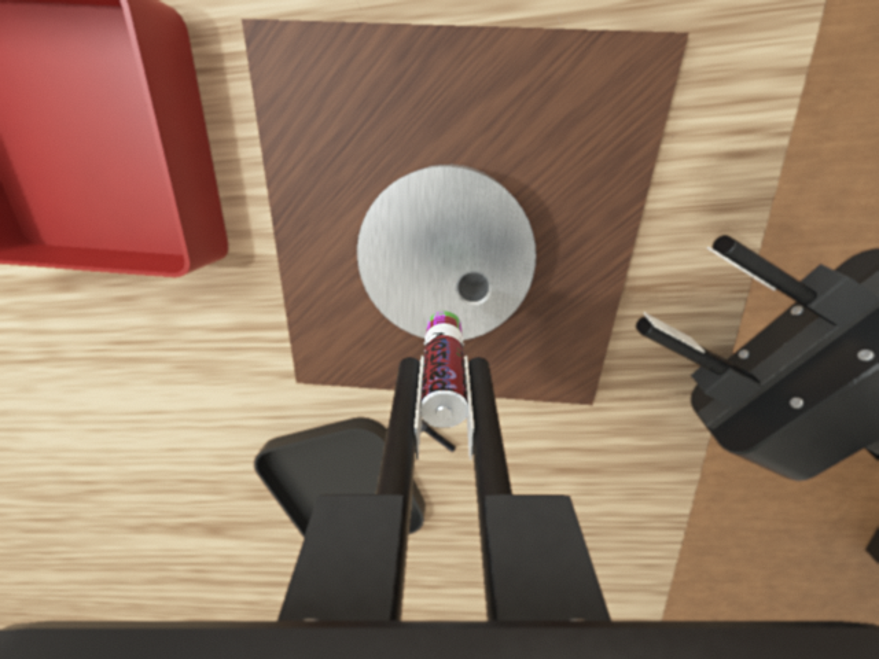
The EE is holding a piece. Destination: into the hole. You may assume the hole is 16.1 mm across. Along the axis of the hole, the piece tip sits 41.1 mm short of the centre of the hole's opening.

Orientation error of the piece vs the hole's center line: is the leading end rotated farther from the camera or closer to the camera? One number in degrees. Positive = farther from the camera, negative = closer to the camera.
-4

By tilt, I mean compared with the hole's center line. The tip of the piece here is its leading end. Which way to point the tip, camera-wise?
Away from the camera.

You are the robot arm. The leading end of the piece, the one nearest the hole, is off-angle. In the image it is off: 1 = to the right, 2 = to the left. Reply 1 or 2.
2

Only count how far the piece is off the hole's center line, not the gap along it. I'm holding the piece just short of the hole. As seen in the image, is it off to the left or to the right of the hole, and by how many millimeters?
To the left, 11.9 mm

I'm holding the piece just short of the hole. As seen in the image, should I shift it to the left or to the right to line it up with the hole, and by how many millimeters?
To the right, 11.9 mm
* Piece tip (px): x=444, y=326
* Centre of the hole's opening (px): x=473, y=288
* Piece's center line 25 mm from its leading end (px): x=444, y=361
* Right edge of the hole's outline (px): x=489, y=289
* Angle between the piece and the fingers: 0 degrees
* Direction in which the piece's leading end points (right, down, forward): [0.00, -0.48, 0.88]
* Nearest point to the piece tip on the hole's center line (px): x=473, y=322
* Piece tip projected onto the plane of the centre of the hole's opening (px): x=449, y=291
